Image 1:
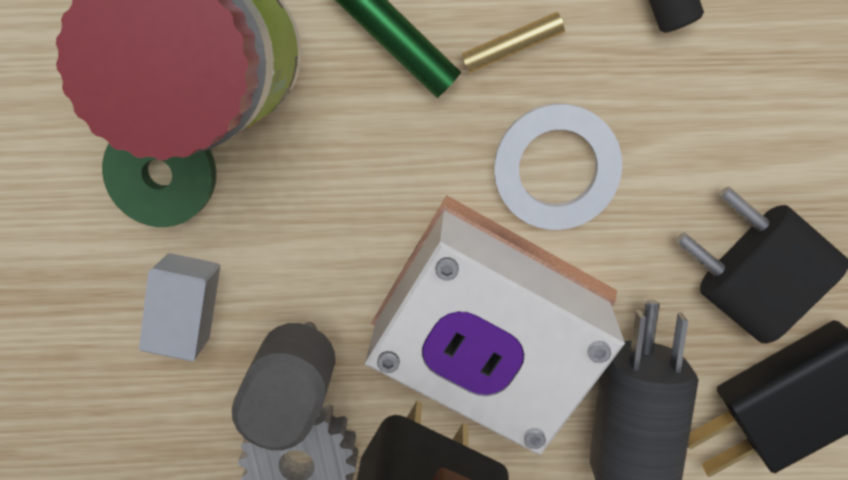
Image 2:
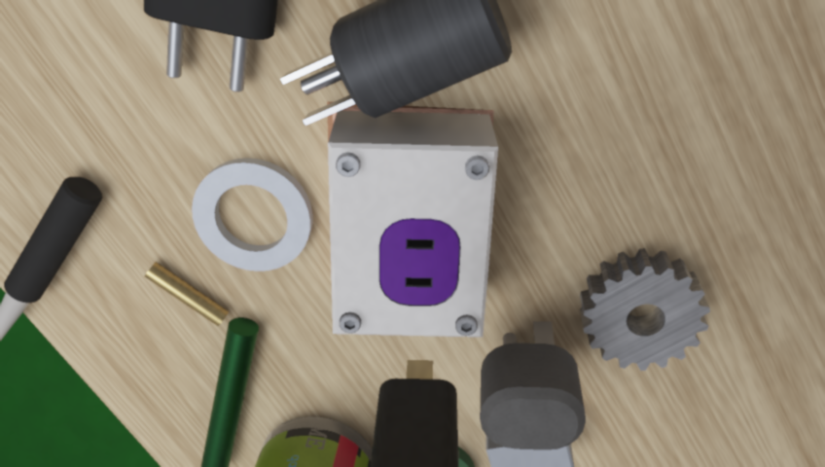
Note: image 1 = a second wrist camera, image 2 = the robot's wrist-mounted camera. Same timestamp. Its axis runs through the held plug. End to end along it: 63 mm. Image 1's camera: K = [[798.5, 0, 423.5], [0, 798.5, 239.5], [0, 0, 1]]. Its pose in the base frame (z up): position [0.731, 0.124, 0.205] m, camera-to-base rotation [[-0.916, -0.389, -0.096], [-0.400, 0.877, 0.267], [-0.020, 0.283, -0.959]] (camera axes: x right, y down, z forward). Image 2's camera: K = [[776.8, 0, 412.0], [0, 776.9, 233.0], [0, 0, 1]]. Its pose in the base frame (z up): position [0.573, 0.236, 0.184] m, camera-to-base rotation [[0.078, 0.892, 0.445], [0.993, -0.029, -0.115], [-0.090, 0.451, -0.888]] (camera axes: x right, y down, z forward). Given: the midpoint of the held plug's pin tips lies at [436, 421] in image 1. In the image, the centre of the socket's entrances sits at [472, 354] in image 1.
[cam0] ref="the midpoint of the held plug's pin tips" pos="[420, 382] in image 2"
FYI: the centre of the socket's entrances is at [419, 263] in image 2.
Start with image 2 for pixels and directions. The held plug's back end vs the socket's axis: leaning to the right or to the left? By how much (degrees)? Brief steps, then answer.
Tip at [420, 382]
20 mm back along its center line: [417, 437]
If it were straight, that would be at [420, 438]
The difference has a component of 3.1 px to the left
At about 4.45 px/mm, that's 3.1 / 4.45 = 0.7 mm
Its back end leans asin(0.7 / 20) = 2° that way, so its tip points to the right
Final answer: left, 2°
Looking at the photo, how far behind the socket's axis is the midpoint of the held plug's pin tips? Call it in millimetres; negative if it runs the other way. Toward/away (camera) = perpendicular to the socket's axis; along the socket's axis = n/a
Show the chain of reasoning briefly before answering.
Image 2: tip at [420, 382], socket at [419, 263]
Image 1: tip at [436, 421], socket at [472, 354]
Let g be the gap along the axis, d the offset away from image 2's camera, and s the offset to the right in image 2
s ≈ -0.2 mm
In image 2 it looks 29.4 mm out along the axis: 0.49 g + 0.87 d = 29.4
In image 1 it looks 16.5 mm out along the axis: 0.48 g - 0.41 d + 0.77 s = 16.5
Solving: g = 42.9 mm, d = 9.6 mm
Final answer: 9.6
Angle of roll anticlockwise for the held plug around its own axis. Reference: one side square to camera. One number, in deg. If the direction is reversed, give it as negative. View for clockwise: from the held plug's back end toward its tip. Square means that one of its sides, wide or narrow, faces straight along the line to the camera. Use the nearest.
2
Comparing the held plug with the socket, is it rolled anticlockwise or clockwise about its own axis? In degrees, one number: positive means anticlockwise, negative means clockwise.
1
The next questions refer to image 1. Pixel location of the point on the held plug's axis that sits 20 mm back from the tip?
[434, 471]
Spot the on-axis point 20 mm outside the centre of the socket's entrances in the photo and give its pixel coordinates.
[472, 390]
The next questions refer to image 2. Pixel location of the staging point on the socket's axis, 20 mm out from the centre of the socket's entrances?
[419, 300]
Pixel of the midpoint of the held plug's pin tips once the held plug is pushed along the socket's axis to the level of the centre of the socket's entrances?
[419, 292]
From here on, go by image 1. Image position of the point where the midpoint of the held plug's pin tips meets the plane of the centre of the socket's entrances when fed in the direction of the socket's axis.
[443, 339]
